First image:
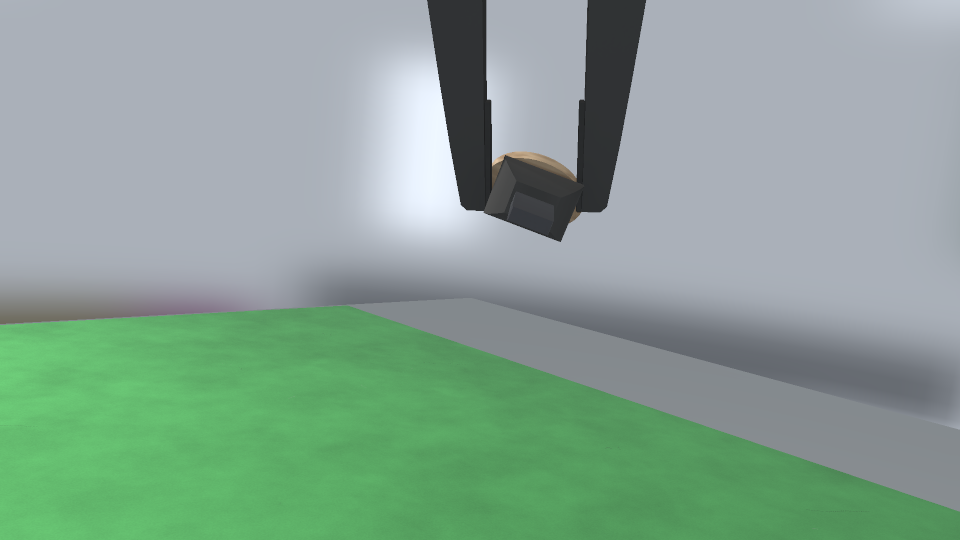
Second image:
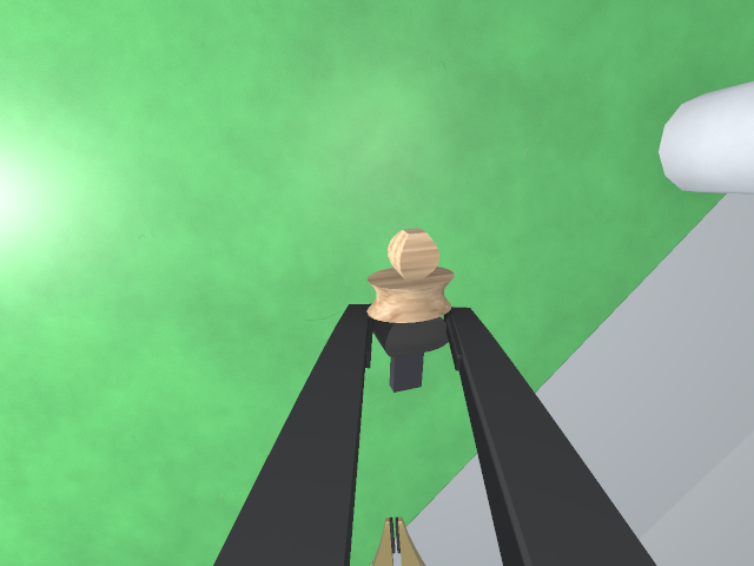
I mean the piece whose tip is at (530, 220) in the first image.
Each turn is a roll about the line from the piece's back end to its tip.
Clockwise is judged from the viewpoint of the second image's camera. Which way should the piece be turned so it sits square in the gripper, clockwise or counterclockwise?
clockwise
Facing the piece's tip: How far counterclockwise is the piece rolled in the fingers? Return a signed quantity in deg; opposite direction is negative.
-21
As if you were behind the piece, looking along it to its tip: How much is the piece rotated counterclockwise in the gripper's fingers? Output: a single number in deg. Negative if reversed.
21
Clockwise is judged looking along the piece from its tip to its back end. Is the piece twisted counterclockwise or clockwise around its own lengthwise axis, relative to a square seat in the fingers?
clockwise
